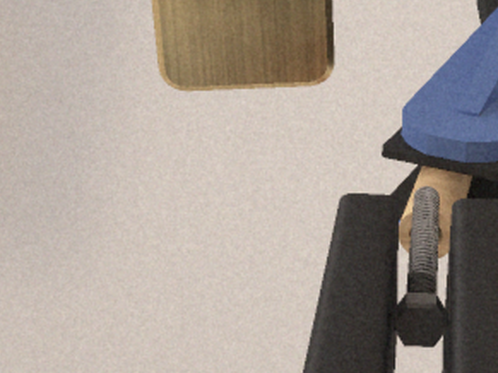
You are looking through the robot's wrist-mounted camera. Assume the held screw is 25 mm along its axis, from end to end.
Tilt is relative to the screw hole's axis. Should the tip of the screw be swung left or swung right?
It should be swung right.
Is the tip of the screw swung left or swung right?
It's swung left.
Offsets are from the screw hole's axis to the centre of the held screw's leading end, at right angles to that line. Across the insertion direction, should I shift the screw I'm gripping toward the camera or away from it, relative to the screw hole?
I should shift it away from the camera.
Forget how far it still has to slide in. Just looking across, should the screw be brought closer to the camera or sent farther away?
farther away
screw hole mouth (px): [426, 235]
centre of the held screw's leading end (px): [426, 196]
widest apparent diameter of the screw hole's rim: 34 px
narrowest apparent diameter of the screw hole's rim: 29 px
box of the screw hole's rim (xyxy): [409, 220, 442, 250]
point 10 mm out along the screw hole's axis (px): [410, 281]
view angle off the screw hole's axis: 31°
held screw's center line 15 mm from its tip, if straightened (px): [401, 265]
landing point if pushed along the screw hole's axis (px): [428, 190]
